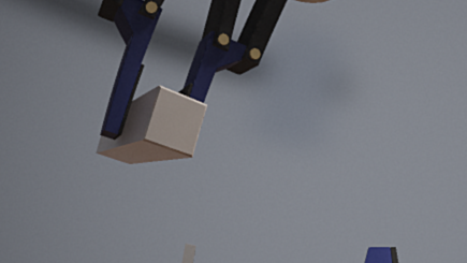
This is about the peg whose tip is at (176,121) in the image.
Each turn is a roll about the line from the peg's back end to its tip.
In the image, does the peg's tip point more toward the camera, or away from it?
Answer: Toward

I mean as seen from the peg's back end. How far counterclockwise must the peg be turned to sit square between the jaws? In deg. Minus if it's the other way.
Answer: 0
